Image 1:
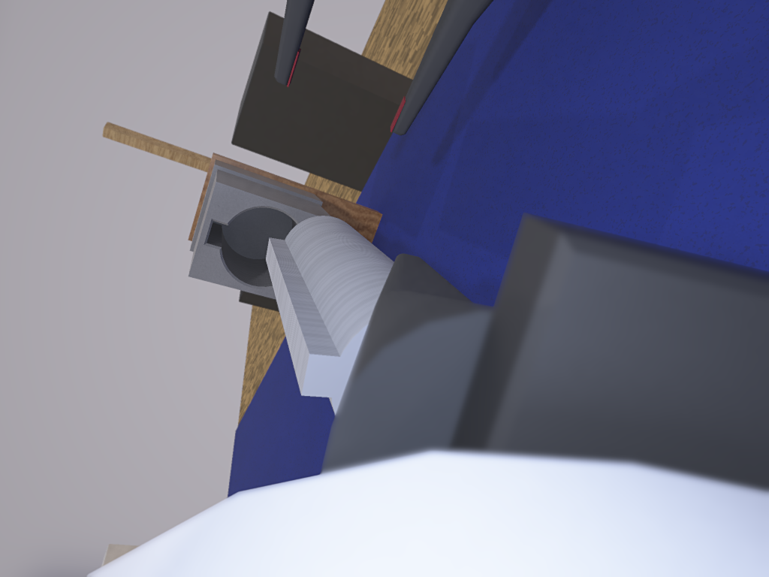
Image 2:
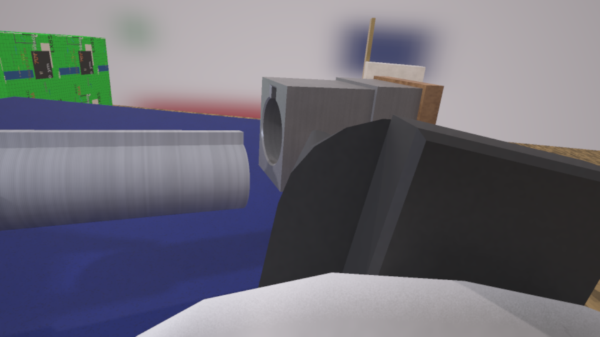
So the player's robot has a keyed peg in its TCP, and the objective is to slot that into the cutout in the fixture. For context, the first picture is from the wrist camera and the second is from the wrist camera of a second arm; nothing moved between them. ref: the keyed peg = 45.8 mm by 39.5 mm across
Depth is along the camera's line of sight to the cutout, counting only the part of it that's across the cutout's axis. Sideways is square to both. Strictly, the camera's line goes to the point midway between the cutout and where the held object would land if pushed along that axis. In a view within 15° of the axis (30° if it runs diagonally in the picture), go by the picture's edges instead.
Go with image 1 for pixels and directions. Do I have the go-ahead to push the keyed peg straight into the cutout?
Not yet. Roll the keyed peg 8 deg clockwise, as seen from its rear end. Shift the keyed peg 2.36 cm left and 1.03 cm to the near side. Then slide it straight in.
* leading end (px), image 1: (322, 257)
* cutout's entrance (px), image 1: (264, 248)
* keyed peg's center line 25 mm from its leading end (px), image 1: (332, 270)
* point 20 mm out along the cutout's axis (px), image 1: (267, 259)
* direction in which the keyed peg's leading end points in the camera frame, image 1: [-0.28, -0.30, 0.91]
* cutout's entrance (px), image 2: (270, 131)
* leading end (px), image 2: (240, 175)
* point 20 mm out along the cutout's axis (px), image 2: (238, 131)
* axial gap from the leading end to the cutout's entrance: 2.00 cm
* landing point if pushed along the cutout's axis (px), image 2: (272, 172)
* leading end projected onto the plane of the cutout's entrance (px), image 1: (316, 246)
